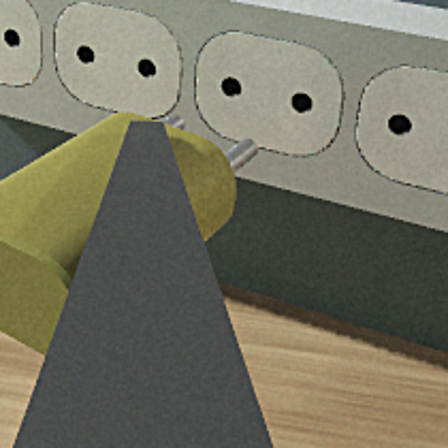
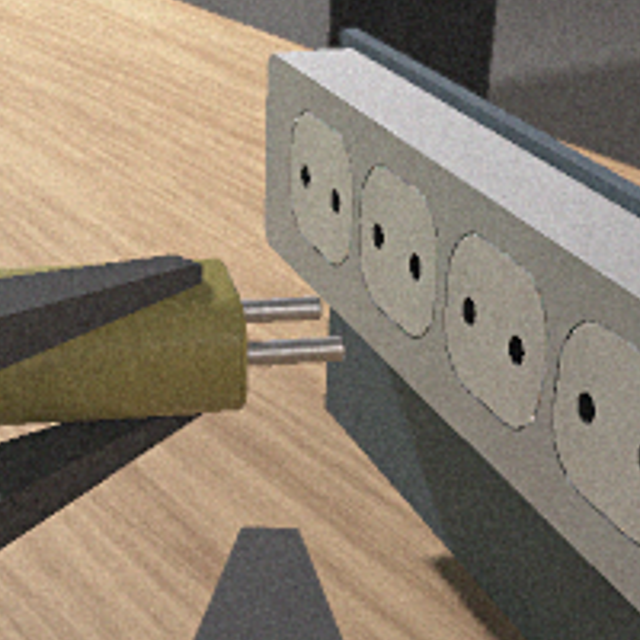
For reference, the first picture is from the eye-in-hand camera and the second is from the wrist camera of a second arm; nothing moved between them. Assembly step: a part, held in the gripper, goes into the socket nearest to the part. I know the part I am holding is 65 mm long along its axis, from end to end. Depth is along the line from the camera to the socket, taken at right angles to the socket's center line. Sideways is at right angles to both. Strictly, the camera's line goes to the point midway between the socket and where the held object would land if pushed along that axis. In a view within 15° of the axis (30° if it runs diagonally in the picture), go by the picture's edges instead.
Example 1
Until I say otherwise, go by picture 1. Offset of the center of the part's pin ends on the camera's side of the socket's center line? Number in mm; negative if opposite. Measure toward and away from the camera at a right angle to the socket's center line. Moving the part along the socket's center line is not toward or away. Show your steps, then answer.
Picture 1: leading end at (213, 133), socket at (265, 95)
Picture 2: leading end at (331, 327), socket at (492, 330)
Let g be the gap along the axis, d the offset away from picture 1's camera, and s the offset to the right in picture 1
s ≈ -3.6 mm
In picture 1 it looks 14.1 mm out along the axis: 0.5 g + 0.86 d + 0.01 s = 14.1
In picture 2 it looks 28.5 mm out along the axis: 0.89 g + 0.39 d - 0.25 s = 28.5
Solving: g = 31.9 mm, d = -2.1 mm
Answer: 2.1

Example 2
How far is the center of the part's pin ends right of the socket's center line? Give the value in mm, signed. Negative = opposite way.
-3.6

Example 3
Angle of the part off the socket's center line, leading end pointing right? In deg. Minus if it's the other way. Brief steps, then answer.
Leading end at (213, 133)
50 mm back along its center line: (64, 243)
If it were straight, that would be at (104, 258)
The difference has a component of 41.0 px left
At about 5.72 px/mm, that's 41.0 / 5.72 = 7.2 mm
Its rear end leans asin(7.2 / 50) = 8° that way, so its leading end points right
Answer: 8
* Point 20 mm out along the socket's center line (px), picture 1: (238, 128)
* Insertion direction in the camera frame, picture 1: [0.41, -0.38, 0.83]
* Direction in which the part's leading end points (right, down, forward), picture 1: [0.56, -0.34, 0.76]
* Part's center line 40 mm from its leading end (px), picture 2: (108, 339)
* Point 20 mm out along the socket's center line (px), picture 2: (395, 343)
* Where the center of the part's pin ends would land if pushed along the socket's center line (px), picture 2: (489, 307)
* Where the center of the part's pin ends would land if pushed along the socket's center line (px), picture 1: (260, 79)
